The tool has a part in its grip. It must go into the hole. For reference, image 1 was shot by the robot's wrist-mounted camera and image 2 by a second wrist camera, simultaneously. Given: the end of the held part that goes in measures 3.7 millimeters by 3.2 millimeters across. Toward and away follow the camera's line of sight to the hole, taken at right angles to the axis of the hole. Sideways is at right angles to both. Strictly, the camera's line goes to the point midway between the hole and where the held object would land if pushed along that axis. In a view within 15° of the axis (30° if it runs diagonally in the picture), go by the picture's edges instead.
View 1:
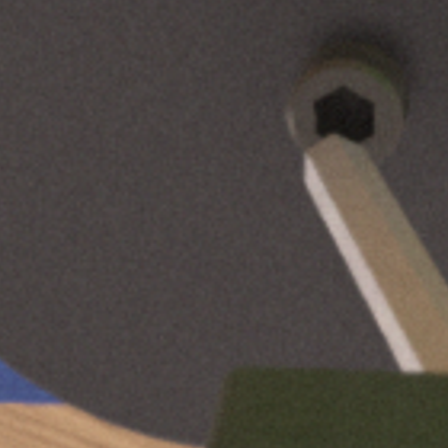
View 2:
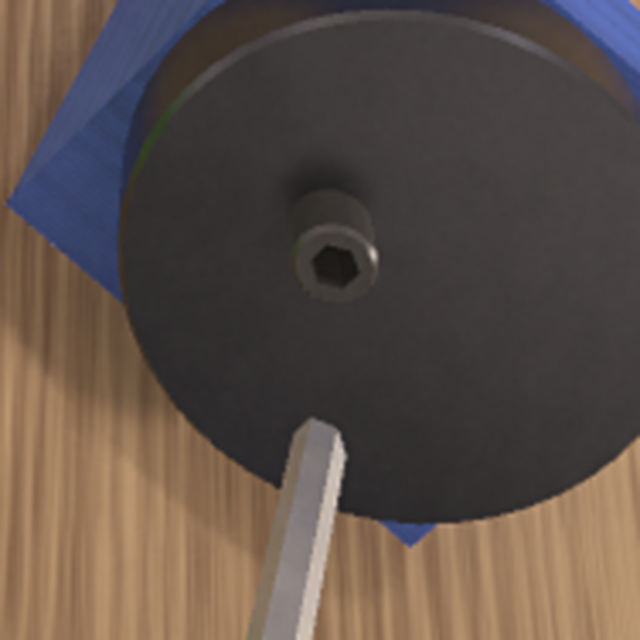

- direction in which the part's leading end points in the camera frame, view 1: [-0.29, -0.44, 0.85]
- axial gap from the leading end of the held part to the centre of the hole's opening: 16.2 mm
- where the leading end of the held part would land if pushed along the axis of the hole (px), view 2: (303,276)
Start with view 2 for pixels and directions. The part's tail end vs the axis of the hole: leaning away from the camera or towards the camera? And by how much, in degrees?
12 deg towards
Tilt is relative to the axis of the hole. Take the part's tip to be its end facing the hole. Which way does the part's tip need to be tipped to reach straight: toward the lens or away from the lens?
Toward the lens, by 12°.
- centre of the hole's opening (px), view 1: (344,118)
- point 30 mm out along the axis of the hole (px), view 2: (378,612)
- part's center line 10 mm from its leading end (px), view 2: (300,537)
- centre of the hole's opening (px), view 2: (334,267)
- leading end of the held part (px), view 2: (320,442)
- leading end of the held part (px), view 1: (334,164)
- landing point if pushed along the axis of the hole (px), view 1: (362,79)
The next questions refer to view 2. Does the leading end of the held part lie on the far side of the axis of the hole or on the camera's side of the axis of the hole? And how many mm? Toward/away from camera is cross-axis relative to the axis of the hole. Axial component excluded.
0.8 mm to the far side
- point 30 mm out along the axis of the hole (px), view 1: (283,297)
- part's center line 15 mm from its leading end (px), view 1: (386,258)
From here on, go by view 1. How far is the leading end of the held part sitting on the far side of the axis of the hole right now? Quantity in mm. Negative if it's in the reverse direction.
-2.7
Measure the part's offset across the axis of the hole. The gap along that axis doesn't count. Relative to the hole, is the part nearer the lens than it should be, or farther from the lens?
Nearer
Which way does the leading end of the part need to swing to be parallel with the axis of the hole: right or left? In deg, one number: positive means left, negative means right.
-15
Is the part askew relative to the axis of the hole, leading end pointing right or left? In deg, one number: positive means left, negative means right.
15
